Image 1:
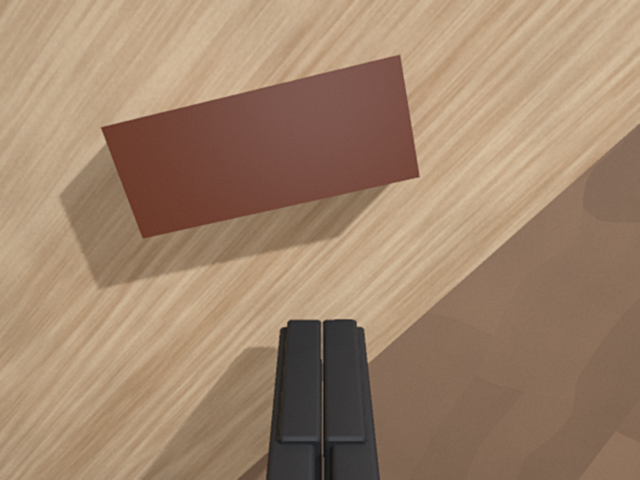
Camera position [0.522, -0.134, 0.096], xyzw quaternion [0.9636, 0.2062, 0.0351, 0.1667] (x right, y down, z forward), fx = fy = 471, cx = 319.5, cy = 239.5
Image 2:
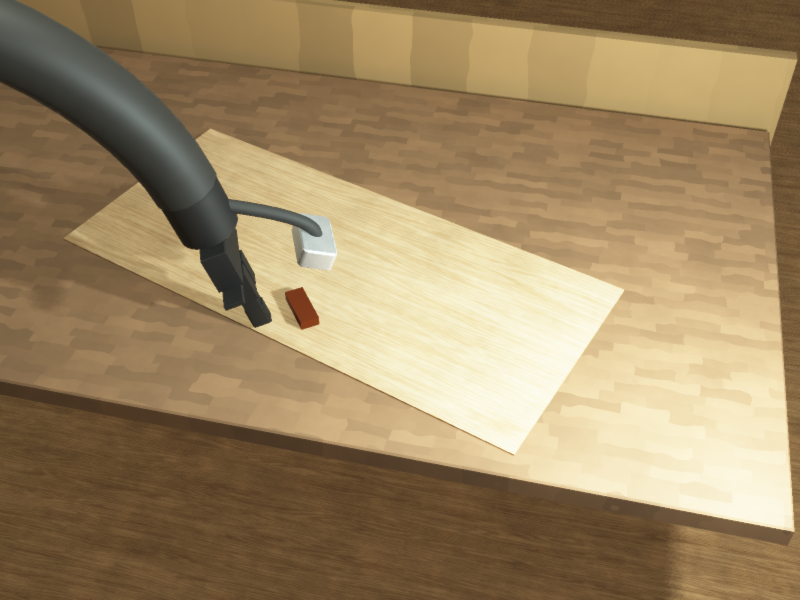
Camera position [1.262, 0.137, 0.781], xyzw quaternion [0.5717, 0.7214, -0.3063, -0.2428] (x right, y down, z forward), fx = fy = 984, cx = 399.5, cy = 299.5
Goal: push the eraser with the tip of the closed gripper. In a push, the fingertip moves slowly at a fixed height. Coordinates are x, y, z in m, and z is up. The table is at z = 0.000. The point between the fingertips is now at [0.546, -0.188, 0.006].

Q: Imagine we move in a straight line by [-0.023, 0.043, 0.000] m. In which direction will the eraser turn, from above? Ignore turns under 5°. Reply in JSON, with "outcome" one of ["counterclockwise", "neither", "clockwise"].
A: {"outcome": "counterclockwise"}

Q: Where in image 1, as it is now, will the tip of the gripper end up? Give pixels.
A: [305, 133]

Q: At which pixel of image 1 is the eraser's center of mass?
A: [266, 147]
